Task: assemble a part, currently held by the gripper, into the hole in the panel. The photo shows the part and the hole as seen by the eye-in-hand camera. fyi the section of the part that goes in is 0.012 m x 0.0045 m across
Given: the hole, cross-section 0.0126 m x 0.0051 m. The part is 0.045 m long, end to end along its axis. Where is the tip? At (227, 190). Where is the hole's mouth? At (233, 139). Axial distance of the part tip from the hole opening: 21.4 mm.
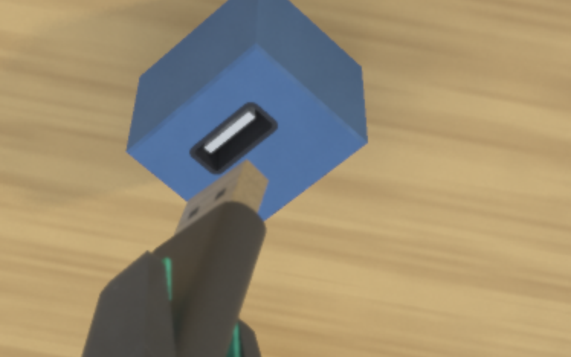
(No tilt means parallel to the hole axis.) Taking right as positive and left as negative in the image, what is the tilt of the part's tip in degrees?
10°

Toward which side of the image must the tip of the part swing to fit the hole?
Left

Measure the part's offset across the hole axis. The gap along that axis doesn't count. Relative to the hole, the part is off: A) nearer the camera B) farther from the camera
A

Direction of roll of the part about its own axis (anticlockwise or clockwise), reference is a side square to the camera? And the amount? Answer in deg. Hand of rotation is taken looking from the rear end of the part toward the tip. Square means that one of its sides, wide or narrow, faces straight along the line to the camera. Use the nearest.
28 degrees clockwise
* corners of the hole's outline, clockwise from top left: (192, 152), (251, 105), (274, 125), (216, 171)
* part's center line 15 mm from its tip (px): (202, 257)
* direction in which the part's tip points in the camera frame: [0.25, -0.51, 0.83]
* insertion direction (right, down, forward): [0.07, -0.52, 0.85]
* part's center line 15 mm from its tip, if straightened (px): (223, 259)
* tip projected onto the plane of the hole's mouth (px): (233, 106)
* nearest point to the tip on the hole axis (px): (227, 224)
